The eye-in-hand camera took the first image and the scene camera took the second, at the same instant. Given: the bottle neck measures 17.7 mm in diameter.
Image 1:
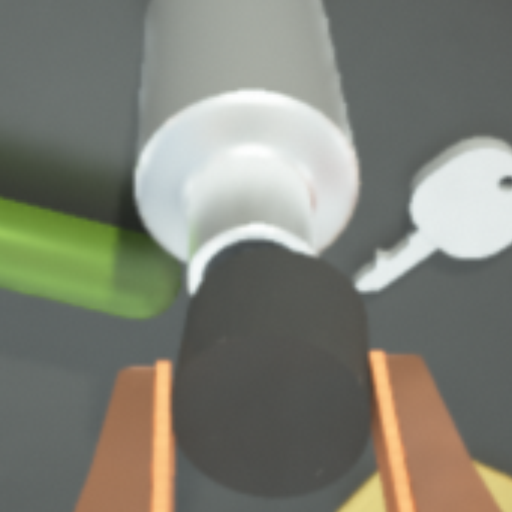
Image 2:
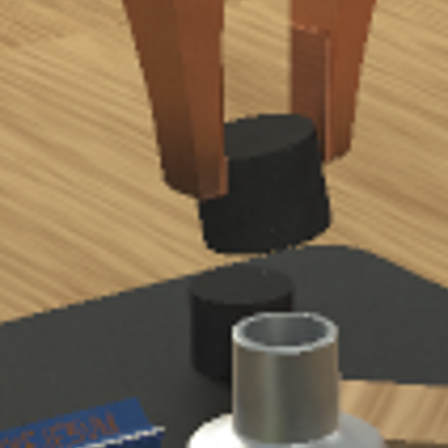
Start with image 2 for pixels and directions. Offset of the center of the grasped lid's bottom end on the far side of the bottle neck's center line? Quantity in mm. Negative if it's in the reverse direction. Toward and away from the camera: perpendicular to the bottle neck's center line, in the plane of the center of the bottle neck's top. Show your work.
Image 2: leading end at (268, 231), bottle neck at (285, 330)
Image 1: leading end at (277, 324), bottle neck at (254, 281)
Let g be the gap along the axis, d the offset away from image 2's camera, and s the offset to the right in image 2
s ≈ -2.5 mm
In image 2 it looks 16.3 mm out along the axis: 0.93 g + 0.37 d = 16.3
In image 1 it looks 5.1 mm out along the axis: 0.65 g - 0.55 d + 0.52 s = 5.1
Solving: g = 15.1 mm, d = 6.2 mm
Final answer: 6.2
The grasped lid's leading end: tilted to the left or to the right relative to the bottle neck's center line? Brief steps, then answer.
Leading end at (268, 231)
10 mm back along its center line: (257, 175)
If it were straight, that would be at (267, 174)
The difference has a component of 9.9 px to the left
At about 6.09 px/mm, that's 9.9 / 6.09 = 1.6 mm
Its back end leans asin(1.6 / 10) = 9° that way, so its leading end points to the right
Final answer: right
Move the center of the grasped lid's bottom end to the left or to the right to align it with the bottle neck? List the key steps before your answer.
Leading end at (268, 231), bottle neck at (285, 330)
Gap along the axis ≈ 15.1 mm
Pushed straight on, it lands at (269, 317)
Its miss has a component of 15.2 px to the left
Scale that way ≈ 6.05 px/mm
Offset = 15.2 / 6.05 = 2.5 mm
Final answer: right
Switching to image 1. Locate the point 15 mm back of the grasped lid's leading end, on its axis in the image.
(270, 407)
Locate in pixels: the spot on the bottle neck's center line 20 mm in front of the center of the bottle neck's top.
(263, 393)
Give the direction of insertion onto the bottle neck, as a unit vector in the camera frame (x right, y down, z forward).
[-0.02, -0.49, 0.87]
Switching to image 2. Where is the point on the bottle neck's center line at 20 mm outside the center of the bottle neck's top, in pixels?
(283, 216)
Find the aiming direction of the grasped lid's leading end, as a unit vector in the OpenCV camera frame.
[0.17, 0.95, 0.26]
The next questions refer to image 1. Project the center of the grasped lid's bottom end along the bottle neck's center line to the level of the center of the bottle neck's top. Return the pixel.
(269, 243)
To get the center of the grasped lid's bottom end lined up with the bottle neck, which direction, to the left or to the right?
left
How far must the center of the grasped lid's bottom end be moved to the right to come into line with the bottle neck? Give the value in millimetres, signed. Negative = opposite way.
-2.4
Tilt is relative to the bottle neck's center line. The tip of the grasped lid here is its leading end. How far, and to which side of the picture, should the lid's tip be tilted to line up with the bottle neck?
6° to the left
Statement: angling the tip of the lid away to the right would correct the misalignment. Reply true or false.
false
